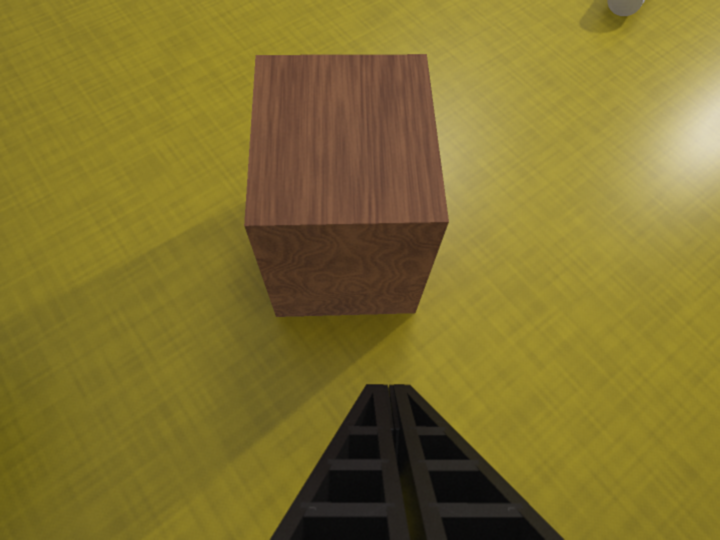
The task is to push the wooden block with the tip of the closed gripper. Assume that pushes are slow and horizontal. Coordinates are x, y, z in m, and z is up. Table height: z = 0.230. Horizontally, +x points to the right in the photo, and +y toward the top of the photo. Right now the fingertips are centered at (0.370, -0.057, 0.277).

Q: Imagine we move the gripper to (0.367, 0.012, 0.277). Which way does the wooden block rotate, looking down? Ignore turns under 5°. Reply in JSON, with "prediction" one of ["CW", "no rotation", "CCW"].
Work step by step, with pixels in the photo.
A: The push goes from (387, 410) to (370, 170).
In the photo, it goes mostly up.
The center of mass is at (344, 198). Projected to the push's height, it's at (344, 169).
The push's line passes right of the center of mass.
Pushing up, right of the center of mass, turns it counterclockwise.
Answer: {"prediction": "CCW"}

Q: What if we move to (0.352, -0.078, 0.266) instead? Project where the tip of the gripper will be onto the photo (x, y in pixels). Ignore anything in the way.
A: (310, 507)

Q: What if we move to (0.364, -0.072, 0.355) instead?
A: (389, 428)
